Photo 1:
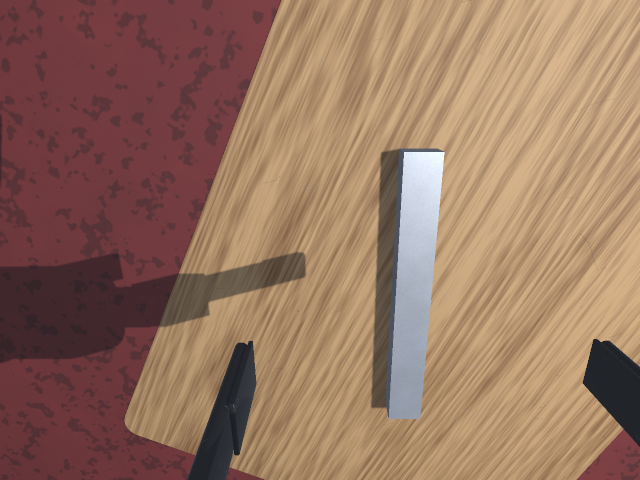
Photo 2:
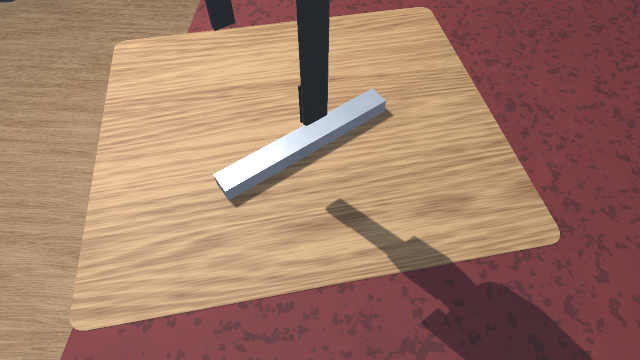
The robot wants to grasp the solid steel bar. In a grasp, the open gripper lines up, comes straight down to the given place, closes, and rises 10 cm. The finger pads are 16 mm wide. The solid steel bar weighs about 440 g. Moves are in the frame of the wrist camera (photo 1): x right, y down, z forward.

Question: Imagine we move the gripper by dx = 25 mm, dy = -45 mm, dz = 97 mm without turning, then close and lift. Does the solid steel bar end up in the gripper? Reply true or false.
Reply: false

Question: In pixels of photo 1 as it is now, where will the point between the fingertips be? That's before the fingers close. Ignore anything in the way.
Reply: (422, 222)

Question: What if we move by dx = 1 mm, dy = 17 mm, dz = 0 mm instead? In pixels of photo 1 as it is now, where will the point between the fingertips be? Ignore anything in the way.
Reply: (424, 417)

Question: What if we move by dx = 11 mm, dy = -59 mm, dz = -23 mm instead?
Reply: (490, 146)

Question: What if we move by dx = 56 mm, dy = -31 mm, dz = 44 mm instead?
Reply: (532, 252)

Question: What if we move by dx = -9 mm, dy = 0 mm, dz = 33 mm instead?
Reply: (374, 335)

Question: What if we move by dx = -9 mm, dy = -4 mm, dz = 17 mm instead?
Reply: (380, 333)

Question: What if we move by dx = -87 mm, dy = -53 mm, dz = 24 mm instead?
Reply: (158, 191)

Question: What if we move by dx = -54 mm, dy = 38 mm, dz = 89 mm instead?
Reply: (273, 383)

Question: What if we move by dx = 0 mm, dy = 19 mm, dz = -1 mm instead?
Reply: (421, 426)
